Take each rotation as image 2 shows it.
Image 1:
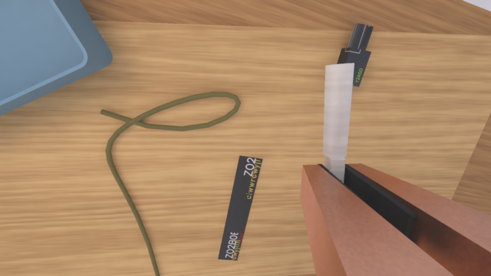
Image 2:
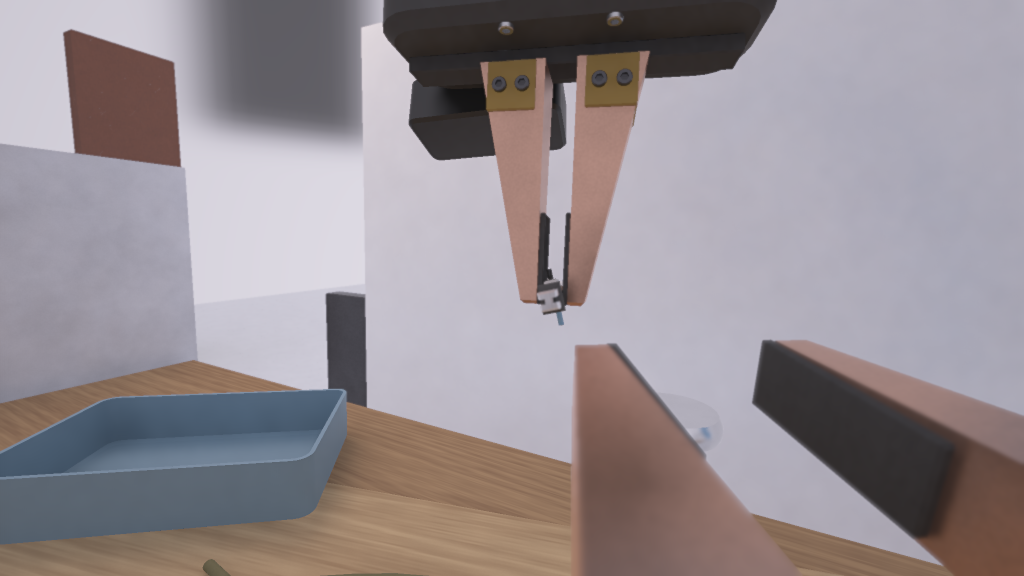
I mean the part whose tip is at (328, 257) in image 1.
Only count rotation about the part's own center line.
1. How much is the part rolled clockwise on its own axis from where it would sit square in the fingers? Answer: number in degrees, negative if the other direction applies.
-14
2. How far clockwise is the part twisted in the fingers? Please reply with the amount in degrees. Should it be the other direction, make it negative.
-14
